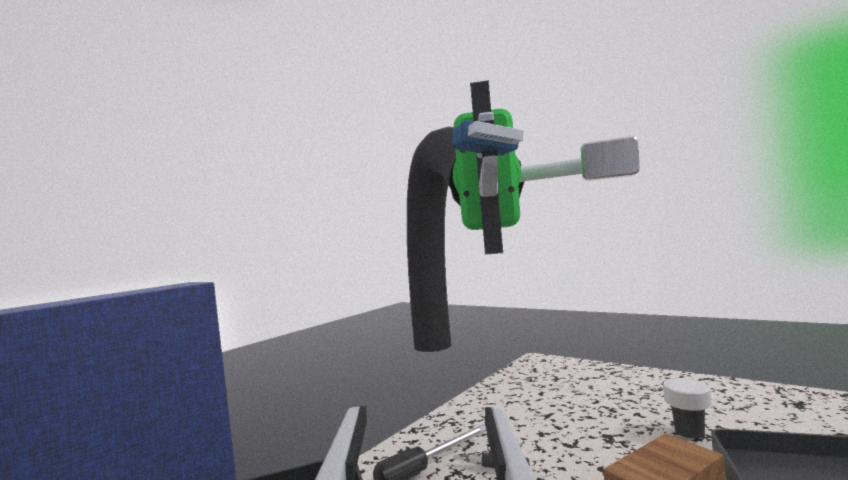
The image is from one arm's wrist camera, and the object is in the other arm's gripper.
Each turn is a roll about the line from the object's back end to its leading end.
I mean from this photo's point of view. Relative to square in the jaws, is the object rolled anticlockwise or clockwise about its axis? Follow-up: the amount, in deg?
11° clockwise
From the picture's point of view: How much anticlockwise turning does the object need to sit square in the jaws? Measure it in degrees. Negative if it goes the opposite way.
11
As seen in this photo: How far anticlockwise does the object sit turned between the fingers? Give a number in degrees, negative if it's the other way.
-11
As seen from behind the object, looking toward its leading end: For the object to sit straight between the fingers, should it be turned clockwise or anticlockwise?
Clockwise
